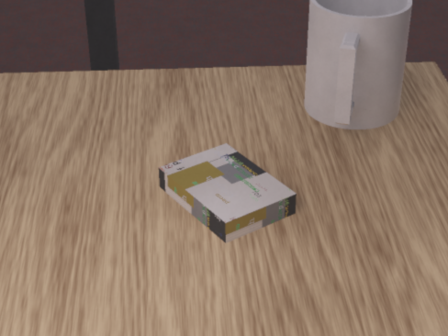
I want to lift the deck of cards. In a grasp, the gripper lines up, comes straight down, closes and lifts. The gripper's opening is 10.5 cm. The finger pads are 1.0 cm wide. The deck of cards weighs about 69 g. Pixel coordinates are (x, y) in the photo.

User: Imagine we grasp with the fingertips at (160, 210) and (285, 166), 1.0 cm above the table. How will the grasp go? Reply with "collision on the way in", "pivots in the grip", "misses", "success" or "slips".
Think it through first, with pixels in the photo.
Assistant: Way in: clear.
The fingers overlap it by 0.6 cm from their tips.
Width at the pads: 6.0 cm
Once gripped, the pads press on it head-on.
Weight: about 69 g
Center of mass: (226, 190), 0.1 cm horizontally from the middle of where it's gripped
The pads can hold that.
Answer: success
